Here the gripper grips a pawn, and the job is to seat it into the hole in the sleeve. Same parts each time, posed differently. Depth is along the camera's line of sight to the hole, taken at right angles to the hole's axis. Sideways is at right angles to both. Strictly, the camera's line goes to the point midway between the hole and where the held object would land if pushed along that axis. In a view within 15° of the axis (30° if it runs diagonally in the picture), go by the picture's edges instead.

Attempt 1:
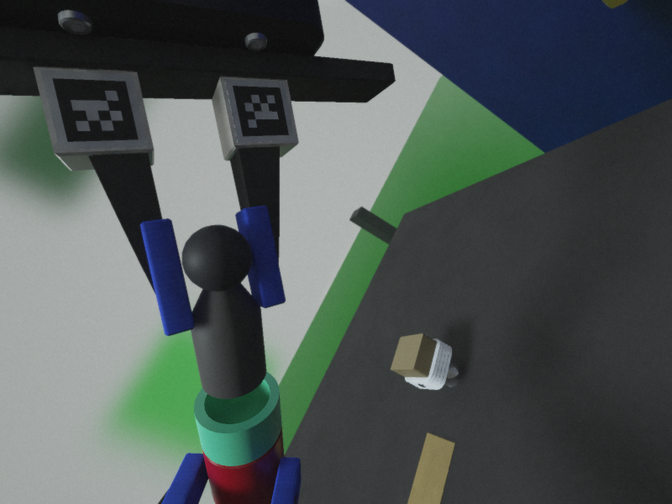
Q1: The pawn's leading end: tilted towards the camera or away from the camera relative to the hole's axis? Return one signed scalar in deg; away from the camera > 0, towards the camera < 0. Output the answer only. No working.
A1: 0

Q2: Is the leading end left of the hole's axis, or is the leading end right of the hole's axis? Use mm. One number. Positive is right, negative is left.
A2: 0.0

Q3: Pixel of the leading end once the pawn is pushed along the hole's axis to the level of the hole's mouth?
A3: (237, 396)

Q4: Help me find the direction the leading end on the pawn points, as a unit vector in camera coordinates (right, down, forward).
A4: [-0.01, 0.92, 0.40]

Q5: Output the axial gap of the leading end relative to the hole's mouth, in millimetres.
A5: 8.1 mm

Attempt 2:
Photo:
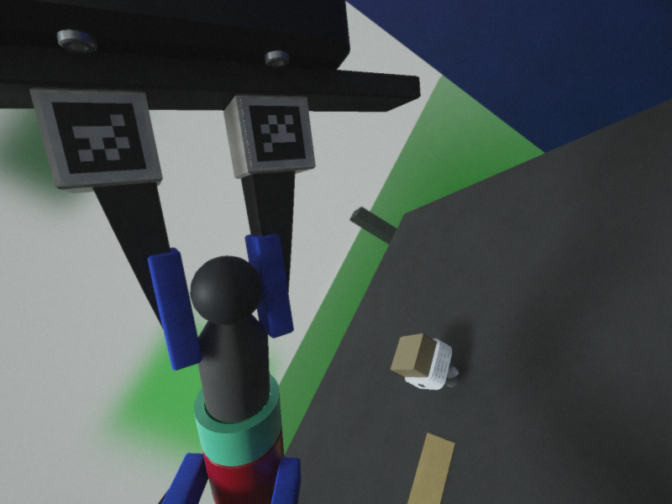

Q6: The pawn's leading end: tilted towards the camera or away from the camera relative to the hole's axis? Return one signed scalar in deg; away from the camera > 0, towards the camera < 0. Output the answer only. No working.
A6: 7

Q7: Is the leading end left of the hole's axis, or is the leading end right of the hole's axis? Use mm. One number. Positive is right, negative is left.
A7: 0.2

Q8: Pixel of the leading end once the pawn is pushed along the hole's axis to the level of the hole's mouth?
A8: (239, 401)

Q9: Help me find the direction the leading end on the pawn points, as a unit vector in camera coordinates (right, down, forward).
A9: [-0.07, 0.87, 0.49]

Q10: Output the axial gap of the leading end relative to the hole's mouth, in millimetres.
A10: 2.8 mm

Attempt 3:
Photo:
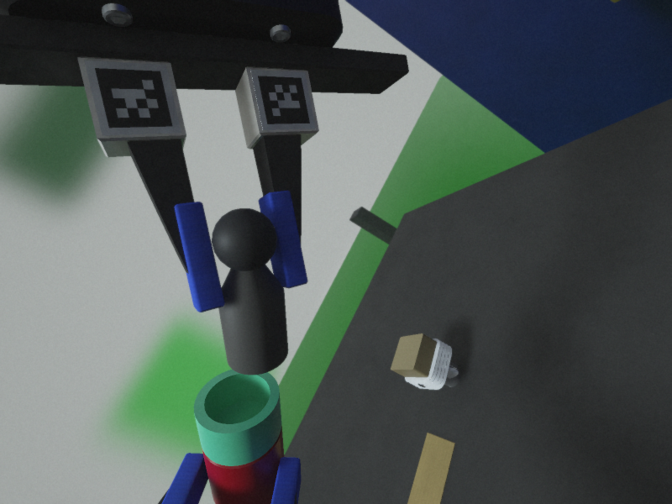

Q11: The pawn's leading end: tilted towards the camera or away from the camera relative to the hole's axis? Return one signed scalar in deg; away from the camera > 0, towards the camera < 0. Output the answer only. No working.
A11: 0

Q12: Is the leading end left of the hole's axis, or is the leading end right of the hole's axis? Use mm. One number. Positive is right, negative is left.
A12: 7.1

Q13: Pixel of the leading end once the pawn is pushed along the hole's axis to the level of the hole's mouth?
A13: (261, 381)

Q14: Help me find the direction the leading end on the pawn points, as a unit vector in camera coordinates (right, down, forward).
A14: [0.00, 0.92, 0.40]

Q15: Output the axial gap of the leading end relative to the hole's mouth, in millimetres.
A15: 10.6 mm

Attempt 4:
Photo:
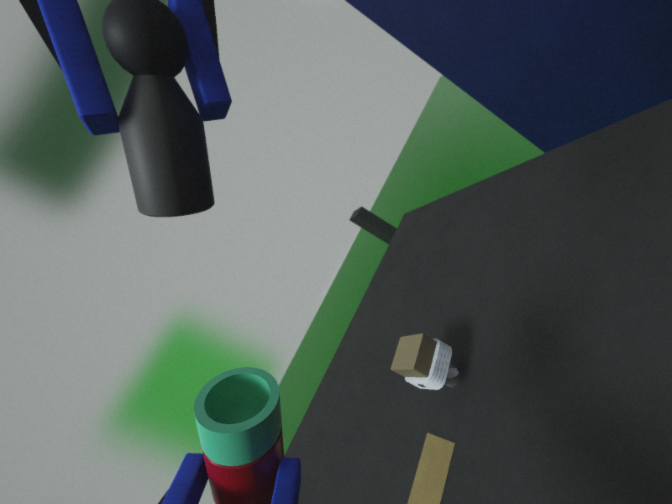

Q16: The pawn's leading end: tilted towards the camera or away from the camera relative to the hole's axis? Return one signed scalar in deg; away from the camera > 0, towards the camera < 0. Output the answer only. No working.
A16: -1

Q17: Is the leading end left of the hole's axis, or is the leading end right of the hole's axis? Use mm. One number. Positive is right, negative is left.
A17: -7.1

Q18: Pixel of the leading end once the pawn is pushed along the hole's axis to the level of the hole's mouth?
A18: (208, 372)

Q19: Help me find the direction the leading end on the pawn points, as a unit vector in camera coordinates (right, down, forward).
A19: [0.00, 0.92, 0.39]

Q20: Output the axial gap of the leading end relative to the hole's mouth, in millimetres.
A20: 53.7 mm
